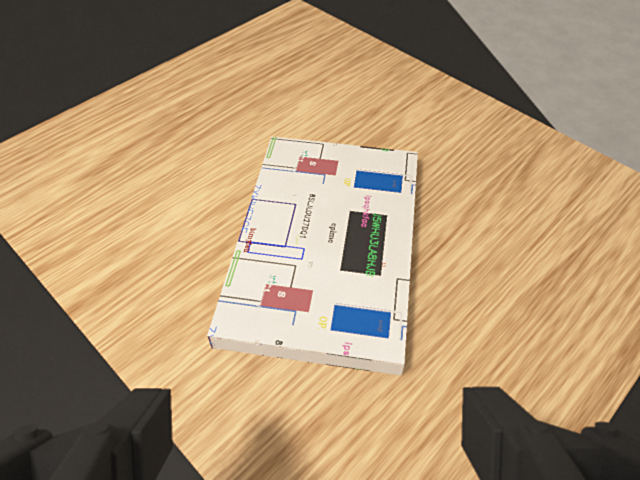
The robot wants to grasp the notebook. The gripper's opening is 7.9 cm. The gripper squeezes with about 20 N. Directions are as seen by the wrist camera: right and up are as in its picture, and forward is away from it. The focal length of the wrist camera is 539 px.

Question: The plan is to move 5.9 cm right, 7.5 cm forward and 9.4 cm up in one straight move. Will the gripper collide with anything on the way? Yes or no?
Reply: No
